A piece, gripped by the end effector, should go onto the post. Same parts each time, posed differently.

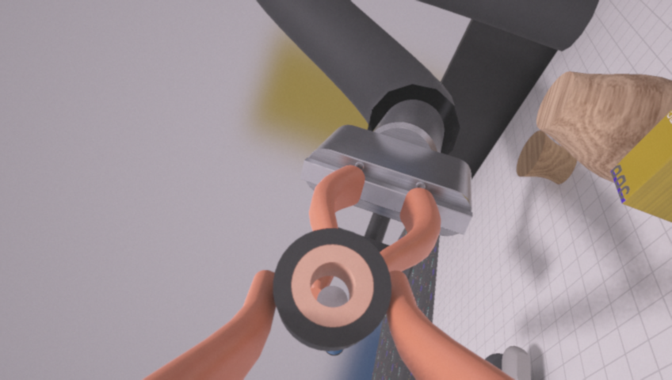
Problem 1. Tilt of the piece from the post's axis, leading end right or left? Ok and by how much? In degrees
Left, 4°
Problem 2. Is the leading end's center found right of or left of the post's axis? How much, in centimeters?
Left, 0.1 cm
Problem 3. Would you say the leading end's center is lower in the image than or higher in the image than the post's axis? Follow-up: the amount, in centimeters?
Lower, 0.1 cm
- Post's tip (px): (332, 301)
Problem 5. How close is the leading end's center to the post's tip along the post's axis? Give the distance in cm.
Hard to tell from nearly end-on: probably 0.4 to 1.8 cm. A look from the side would settle it.

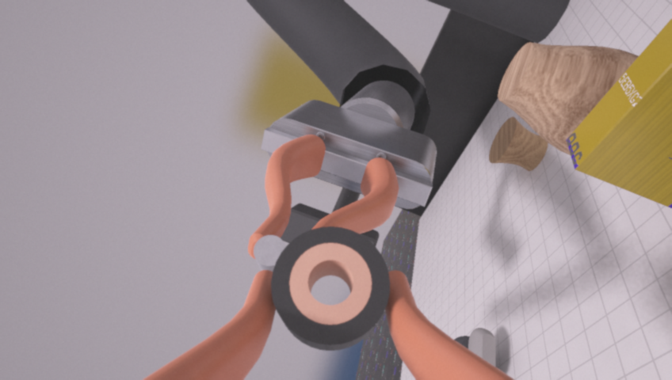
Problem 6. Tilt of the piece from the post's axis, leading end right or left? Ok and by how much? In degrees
Right, 1°
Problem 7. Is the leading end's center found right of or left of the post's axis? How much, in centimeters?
Right, 1.8 cm
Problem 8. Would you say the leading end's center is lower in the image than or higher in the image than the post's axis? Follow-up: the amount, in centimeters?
Lower, 1.4 cm
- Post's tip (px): (269, 250)
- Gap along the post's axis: 0.6 cm

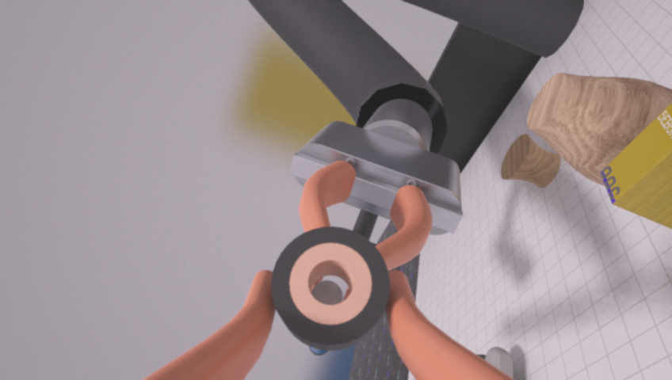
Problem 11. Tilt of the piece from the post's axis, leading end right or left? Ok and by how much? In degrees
Right, 2°
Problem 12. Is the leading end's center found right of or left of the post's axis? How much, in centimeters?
Right, 0.1 cm
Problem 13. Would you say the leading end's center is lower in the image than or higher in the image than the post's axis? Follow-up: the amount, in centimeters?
Lower, 0.2 cm
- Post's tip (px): (326, 296)
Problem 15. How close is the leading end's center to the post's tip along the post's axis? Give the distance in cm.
Hard to tell from nearly end-on: probably 0 to 1.3 cm. A look from the side would settle it.

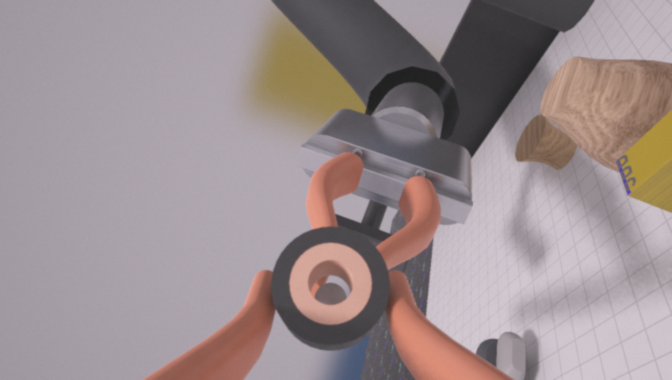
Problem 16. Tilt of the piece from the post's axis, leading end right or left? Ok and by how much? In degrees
0°
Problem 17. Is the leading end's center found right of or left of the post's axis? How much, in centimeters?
0.0 cm
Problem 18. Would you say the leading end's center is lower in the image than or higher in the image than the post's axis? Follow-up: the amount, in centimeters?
Lower, 0.1 cm
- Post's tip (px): (330, 298)
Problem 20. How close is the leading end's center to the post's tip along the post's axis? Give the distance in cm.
Hard to tell from nearly end-on: probably 0 to 1.3 cm. A look from the side would settle it.

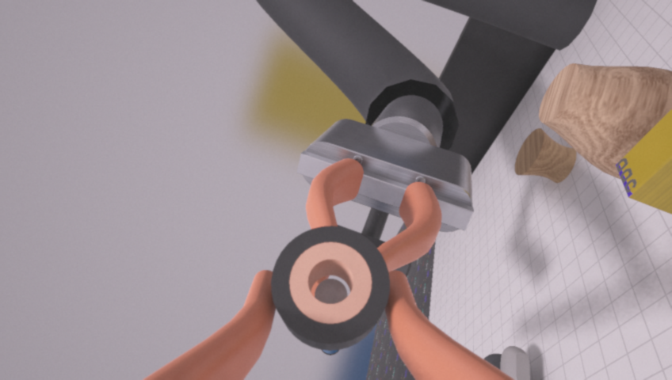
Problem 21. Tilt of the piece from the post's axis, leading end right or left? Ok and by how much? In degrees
0°
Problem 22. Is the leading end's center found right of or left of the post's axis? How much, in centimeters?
0.0 cm
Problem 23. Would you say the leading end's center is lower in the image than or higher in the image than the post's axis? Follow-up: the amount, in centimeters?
Lower, 0.2 cm
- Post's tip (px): (330, 294)
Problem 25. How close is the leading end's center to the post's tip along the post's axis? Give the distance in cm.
Hard to tell from nearly end-on: probably 0 to 1.1 cm. A look from the side would settle it.

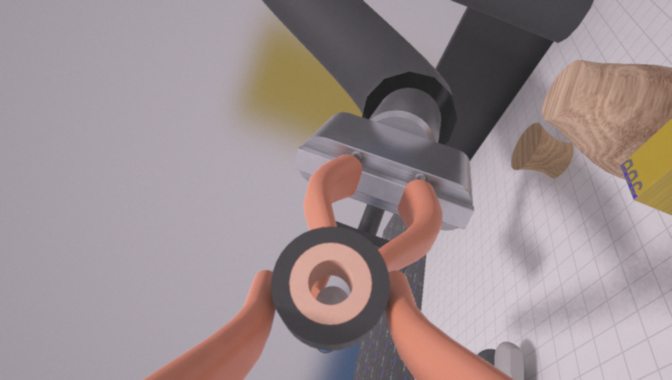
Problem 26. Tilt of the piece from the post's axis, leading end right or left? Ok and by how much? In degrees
Right, 1°
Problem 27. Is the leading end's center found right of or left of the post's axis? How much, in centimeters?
Left, 0.1 cm
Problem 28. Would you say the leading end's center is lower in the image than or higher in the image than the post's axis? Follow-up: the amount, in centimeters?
Higher, 0.1 cm
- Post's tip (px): (332, 303)
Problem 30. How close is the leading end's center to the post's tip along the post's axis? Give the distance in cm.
Hard to tell from nearly end-on: probably 0 to 0.7 cm. A look from the side would settle it.

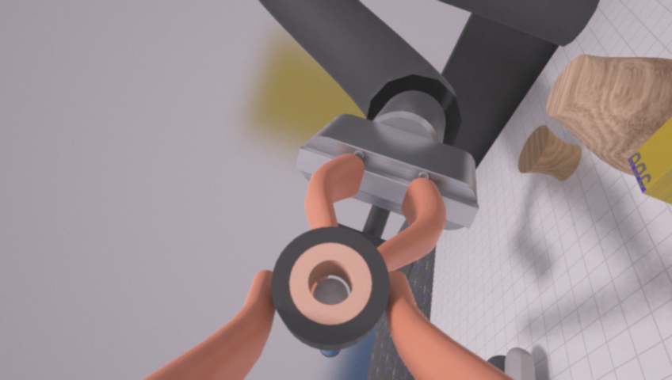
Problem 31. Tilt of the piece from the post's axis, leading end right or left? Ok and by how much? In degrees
0°
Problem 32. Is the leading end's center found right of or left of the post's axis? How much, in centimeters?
0.0 cm
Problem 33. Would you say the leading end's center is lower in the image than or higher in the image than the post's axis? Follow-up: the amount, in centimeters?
0.0 cm
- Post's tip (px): (330, 295)
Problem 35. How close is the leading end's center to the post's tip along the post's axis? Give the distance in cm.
Hard to tell from nearly end-on: probably 0 to 0.3 cm. A look from the side would settle it.

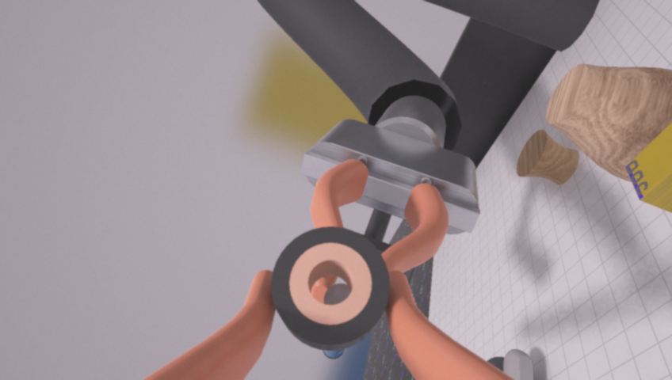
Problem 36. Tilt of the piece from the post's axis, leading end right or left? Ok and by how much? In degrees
0°
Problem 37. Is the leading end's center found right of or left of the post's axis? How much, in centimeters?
Left, 0.3 cm
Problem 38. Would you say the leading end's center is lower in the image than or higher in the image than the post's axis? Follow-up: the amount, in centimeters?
0.0 cm
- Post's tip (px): (340, 300)
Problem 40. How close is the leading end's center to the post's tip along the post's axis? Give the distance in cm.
Hard to tell from nearly end-on: probably 0 to 0.7 cm. A look from the side would settle it.
